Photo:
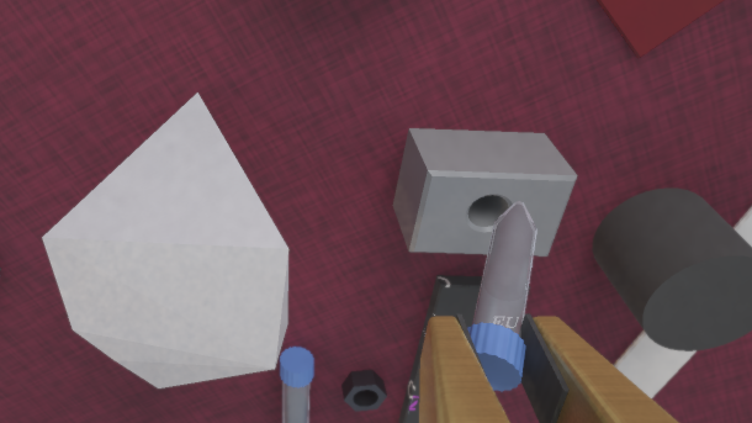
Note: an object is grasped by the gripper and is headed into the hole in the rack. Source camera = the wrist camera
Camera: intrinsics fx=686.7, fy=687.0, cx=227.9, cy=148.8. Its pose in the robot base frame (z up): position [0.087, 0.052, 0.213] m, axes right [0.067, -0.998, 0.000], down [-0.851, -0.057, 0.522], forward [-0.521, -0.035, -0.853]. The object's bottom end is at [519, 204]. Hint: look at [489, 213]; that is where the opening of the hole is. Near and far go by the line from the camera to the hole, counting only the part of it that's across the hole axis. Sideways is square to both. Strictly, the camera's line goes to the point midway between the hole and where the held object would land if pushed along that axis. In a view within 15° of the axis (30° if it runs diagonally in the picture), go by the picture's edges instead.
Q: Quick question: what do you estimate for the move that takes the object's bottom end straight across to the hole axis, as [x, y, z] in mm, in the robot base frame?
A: [-11.2, 0.3, 0.0]
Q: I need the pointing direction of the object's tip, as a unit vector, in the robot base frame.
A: [0.20, -0.40, -0.90]
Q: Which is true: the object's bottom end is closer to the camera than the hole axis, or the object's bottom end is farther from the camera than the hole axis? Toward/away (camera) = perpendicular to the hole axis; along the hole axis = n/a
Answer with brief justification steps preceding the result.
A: Tip at [519, 204], hole at [489, 213]
Gap along the axis ≈ 11.5 mm
Pushed straight in, it lands at [502, 177]
Its miss has a component of 27.0 px closer to the camera
Scale that way ≈ 3.12 px/mm
Offset = 27.0 / 3.12 = 8.7 mm
So: closer
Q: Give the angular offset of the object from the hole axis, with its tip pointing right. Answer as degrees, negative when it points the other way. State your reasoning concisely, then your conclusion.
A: Tip at [519, 204]
30 mm back along its center line: [501, 303]
If it were straight, that would be at [574, 295]
The difference has a component of 68.4 px left
At about 5.26 px/mm, that's 68.4 / 5.26 = 13.0 mm
Its rear end leans asin(13.0 / 30) = 26° that way, so its tip points right
So: 26
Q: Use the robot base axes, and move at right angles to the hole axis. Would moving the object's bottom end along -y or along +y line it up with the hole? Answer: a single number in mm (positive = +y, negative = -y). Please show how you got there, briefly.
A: Move right ≈ -7.1 mm, along [0.61, -0.79, 0.00]
Move farther from the camera ≈ 8.7 mm, along [-0.79, -0.61, 0.00]
y: -7.1 × -0.79 + 8.7 × -0.61 = 0.3 mm
So: 0.3
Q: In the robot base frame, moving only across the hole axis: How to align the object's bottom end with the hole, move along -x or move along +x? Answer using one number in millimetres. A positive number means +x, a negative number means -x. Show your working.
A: Move right ≈ -7.1 mm, along [0.61, -0.79, 0.00]
Move farther from the camera ≈ 8.7 mm, along [-0.79, -0.61, 0.00]
x: -7.1 × 0.61 + 8.7 × -0.79 = -11.2 mm
So: -11.2
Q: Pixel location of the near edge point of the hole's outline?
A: [481, 200]
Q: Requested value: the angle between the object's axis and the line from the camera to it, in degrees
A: 43
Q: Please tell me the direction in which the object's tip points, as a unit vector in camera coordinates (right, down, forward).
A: [0.41, -0.61, 0.68]
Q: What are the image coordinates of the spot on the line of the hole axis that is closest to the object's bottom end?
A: [504, 242]
